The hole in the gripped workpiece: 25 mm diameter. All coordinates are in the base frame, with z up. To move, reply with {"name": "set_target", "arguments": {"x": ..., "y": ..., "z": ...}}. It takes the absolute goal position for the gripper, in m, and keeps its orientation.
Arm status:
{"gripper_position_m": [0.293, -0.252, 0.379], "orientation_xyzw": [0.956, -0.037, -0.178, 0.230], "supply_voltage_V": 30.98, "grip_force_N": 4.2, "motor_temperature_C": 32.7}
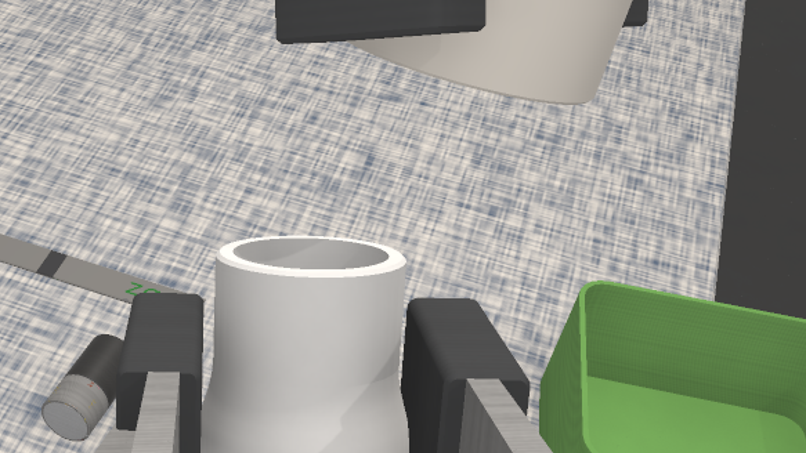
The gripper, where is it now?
[0.293, -0.252, 0.379]

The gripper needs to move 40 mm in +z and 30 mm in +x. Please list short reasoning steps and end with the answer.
Now at [0.293, -0.252, 0.379]
Move by [0.030, 0.000, 0.040]
x: 0.293 + 0.030 = 0.323
y: -0.252 + 0.000 = -0.252
z: 0.379 + 0.040 = 0.419
=> {"name": "set_target", "arguments": {"x": 0.323, "y": -0.252, "z": 0.419}}
